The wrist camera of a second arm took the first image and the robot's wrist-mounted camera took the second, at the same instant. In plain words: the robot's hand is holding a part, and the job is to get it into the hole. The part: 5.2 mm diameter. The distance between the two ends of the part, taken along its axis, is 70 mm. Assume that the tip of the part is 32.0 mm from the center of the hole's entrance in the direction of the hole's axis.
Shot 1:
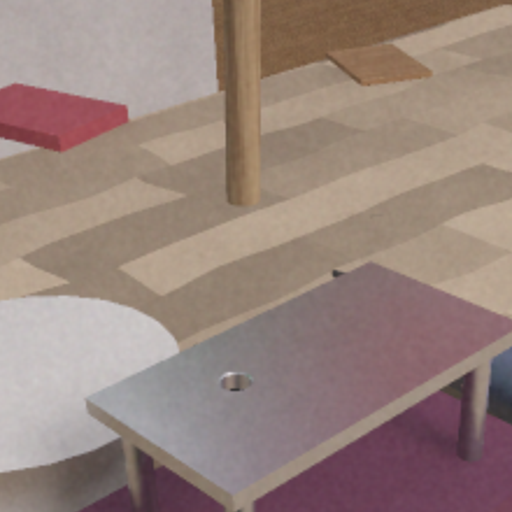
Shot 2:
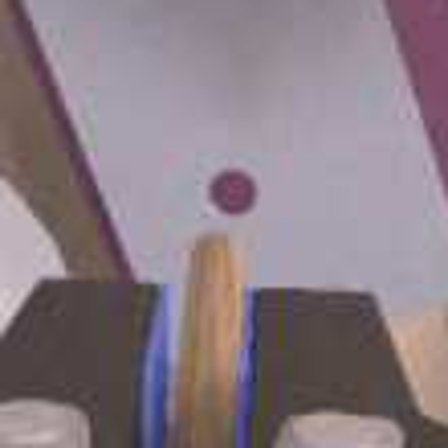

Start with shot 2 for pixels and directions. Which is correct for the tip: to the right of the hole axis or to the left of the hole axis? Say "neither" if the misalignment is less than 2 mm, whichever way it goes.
neither

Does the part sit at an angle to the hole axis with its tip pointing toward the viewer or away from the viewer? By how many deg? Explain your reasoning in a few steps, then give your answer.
If it were straight, the part would be seen about 19° from end-on
It's seen about 17° from end-on
Its tail end leans 19 - 17 = 2° toward the viewer, so its tip points away from the viewer
So: away, 2 degrees

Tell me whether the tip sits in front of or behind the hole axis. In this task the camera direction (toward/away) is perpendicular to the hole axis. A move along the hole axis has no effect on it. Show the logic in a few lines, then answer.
Shot 2: tip at (217, 257), hole at (232, 194)
Shot 1: tip at (243, 199), hole at (235, 381)
Let g be the gap along the axis, d the offset away from shot 2's camera, and s the offset to the right in shot 2
s ≈ -0.9 mm
In shot 2 it looks 6.3 mm out along the axis: 0.3 g + 0.95 d + 0.01 s = 6.3
In shot 1 it looks 28.0 mm out along the axis: 0.85 g - 0.12 d - 0.52 s = 28.0
Solving: g = 31.9 mm, d = -3.4 mm
So: in front

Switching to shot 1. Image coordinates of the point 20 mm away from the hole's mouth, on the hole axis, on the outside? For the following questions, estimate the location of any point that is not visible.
(228, 275)

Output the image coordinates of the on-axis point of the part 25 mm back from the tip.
(242, 31)

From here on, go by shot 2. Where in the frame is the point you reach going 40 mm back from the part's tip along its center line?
(204, 407)

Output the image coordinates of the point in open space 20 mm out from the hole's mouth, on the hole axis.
(226, 250)

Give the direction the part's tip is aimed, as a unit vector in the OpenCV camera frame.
[-0.03, -0.36, 0.93]

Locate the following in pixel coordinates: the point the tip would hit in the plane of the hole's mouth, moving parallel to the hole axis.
(228, 165)

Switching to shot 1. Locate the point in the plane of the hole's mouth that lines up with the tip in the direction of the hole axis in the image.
(252, 375)

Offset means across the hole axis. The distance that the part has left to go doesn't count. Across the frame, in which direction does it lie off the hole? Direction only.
right

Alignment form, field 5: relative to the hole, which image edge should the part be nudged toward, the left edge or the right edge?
Left edge
